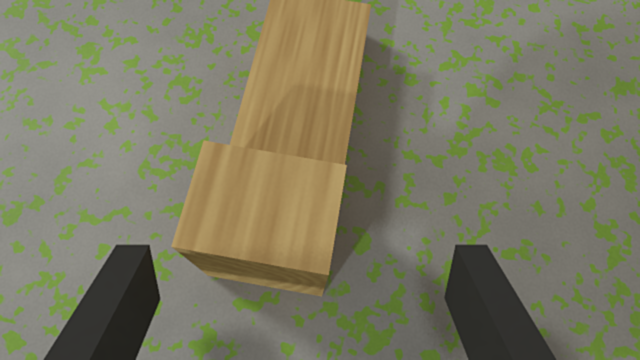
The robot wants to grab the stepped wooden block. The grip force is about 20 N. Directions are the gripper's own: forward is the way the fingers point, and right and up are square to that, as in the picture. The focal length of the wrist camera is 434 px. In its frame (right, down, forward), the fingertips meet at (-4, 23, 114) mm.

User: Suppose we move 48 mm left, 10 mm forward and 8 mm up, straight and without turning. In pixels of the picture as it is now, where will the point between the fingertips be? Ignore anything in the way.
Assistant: (124, 221)

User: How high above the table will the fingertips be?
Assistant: 22 mm

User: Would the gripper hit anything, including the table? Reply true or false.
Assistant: true
